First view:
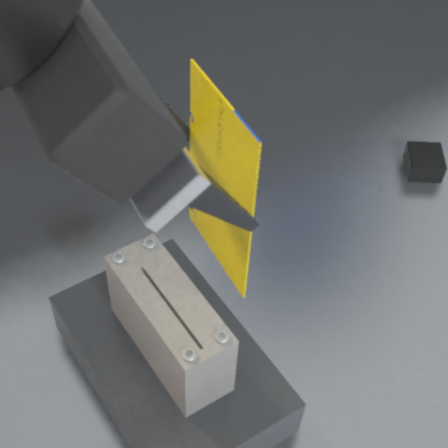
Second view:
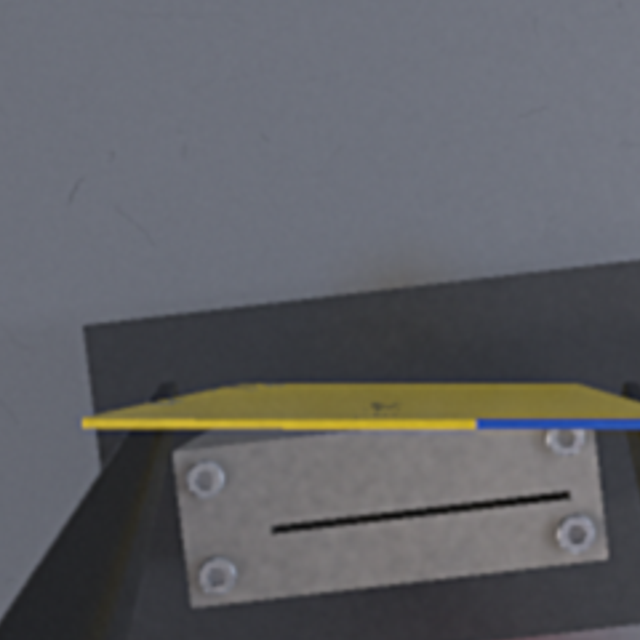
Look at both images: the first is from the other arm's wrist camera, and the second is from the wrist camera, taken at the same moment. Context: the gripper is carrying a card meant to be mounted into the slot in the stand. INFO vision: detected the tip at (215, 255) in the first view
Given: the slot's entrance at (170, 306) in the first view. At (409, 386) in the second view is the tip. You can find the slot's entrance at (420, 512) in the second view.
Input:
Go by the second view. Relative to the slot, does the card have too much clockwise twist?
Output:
Yes.
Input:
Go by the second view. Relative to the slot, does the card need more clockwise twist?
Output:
No.
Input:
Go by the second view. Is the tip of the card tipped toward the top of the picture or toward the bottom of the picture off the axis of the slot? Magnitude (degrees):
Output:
1° down
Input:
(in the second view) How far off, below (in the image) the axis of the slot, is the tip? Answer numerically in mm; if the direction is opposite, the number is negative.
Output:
-24.2
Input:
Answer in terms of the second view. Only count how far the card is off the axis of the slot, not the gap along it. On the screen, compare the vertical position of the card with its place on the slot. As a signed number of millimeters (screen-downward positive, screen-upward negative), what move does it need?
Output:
+24.2 mm
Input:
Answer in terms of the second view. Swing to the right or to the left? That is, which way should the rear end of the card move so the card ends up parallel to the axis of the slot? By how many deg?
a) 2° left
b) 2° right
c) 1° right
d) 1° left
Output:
b
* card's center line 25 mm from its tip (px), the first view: (217, 216)
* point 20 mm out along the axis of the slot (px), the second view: (422, 533)
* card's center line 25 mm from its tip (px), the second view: (405, 393)
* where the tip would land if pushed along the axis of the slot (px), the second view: (408, 379)
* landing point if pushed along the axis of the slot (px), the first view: (214, 285)
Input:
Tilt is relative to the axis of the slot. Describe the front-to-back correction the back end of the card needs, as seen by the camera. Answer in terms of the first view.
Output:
Leaning toward the camera
